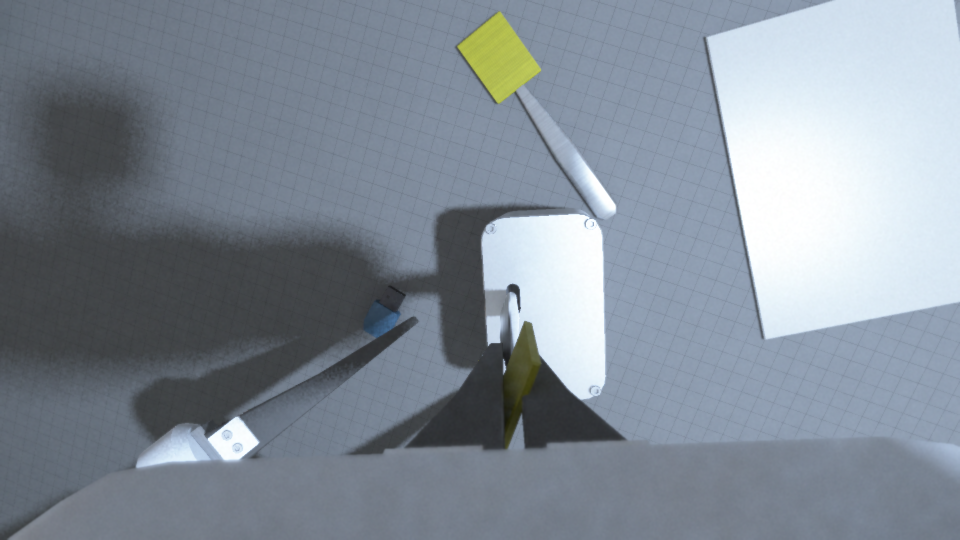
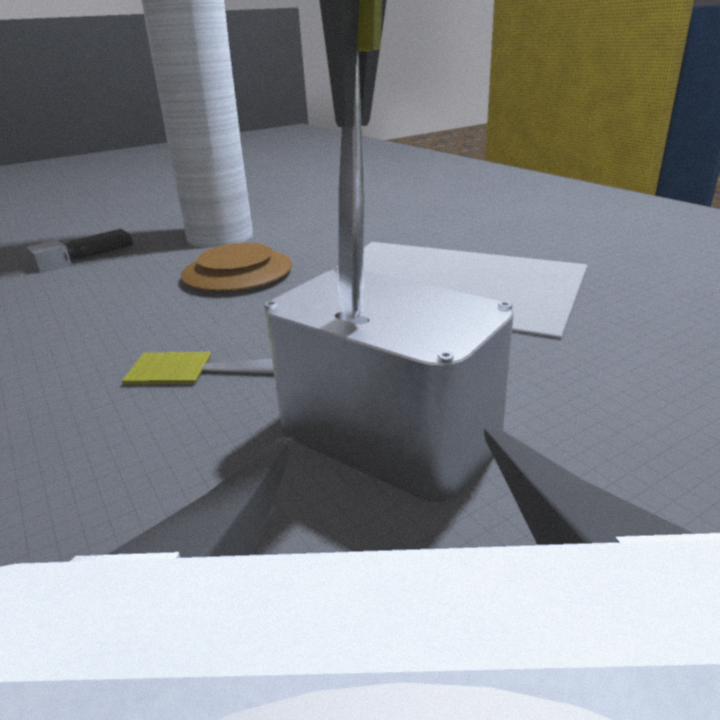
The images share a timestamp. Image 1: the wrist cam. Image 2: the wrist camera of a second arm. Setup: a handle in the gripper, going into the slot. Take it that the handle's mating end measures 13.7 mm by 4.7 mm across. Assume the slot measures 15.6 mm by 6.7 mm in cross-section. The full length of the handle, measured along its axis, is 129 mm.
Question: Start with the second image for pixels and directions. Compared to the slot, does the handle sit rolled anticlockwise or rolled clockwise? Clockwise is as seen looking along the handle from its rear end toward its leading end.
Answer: clockwise
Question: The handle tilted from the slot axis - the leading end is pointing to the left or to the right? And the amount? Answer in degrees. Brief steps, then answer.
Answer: Leading end at [350, 315]
50 mm back along its center line: [351, 180]
If it were straight, that would be at [342, 182]
The difference has a component of 9.1 px to the right
At about 2.92 px/mm, that's 9.1 / 2.92 = 3.1 mm
Its rear end leans asin(3.1 / 50) = 4° that way, so its leading end points to the left
Answer: 4° left
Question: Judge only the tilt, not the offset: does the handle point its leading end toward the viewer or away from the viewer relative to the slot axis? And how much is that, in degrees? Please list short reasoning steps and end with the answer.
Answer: If it were straight, the handle would be seen about 64° from end-on
It's seen about 69° from end-on
Its rear end leans 69 - 64 = 5° away from the viewer, so its leading end points toward the viewer
Answer: 5° toward
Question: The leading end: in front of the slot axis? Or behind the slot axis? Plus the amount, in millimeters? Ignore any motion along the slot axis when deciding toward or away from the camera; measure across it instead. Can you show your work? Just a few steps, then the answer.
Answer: The second image: leading end at [350, 315], slot at [351, 317]
The first image: leading end at [508, 303], slot at [513, 299]
Let g be the gap along the axis, d the offset away from the second image's camera, and s the offset to the right in the second image
s ≈ -0.4 mm
In the second image it looks 1.1 mm out along the axis: 0.9 g + 0.44 d = 1.1
In the first image it looks 2.8 mm out along the axis: 0.22 g - 0.85 d + 0.48 s = 2.8
Solving: g = 2.6 mm, d = -2.8 mm
Answer: 2.8 mm in front
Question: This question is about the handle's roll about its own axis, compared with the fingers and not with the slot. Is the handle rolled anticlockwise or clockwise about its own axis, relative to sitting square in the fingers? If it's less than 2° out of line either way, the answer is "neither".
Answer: clockwise
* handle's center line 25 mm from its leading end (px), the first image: [508, 316]
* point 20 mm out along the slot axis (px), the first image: [510, 308]
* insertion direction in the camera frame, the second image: [0.05, 0.87, 0.49]
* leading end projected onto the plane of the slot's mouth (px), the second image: [350, 321]
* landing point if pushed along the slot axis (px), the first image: [508, 302]
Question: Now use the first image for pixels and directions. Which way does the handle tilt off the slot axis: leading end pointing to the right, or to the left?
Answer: left
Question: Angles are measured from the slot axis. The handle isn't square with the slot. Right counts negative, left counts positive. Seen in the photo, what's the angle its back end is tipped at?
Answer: -5°
